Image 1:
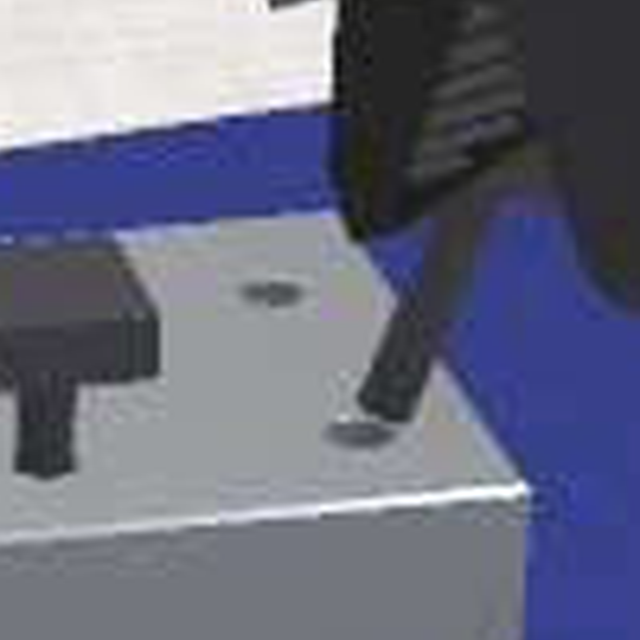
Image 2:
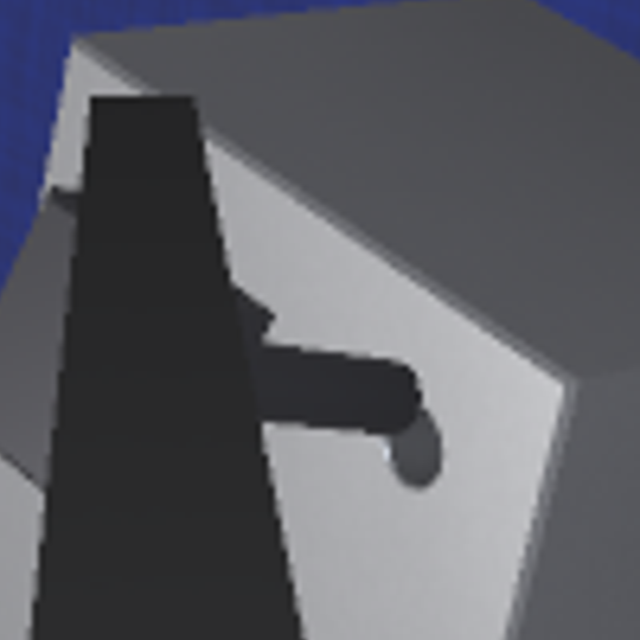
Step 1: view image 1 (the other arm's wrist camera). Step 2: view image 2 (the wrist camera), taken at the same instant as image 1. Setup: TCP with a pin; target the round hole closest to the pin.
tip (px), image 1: (383, 409)
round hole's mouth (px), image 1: (360, 431)
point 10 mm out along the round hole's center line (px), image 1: (366, 313)
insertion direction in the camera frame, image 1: [0.05, 0.89, 0.45]
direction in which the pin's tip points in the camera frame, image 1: [-0.25, 0.84, 0.48]
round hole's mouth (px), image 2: (412, 445)
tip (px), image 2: (391, 397)
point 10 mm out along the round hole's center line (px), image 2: (282, 475)
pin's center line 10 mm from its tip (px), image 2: (285, 385)
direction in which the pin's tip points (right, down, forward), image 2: [0.62, 0.26, 0.74]
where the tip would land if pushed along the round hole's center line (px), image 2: (400, 395)
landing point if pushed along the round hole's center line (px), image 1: (383, 418)
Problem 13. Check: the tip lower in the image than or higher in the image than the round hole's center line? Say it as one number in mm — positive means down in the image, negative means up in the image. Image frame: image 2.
-3
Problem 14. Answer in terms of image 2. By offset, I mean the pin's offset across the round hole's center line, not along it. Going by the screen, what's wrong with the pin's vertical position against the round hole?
It's high
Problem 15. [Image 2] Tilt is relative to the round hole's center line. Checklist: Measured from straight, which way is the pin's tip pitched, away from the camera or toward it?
The tip is pitched 14° away from the camera.
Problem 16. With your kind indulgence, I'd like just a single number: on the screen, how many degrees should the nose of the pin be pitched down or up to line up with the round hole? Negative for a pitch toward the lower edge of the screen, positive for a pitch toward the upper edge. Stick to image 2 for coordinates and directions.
+11°
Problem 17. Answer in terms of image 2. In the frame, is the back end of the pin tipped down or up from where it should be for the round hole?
up
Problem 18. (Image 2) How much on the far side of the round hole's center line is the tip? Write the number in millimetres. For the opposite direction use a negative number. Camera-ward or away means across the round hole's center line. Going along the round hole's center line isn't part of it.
0
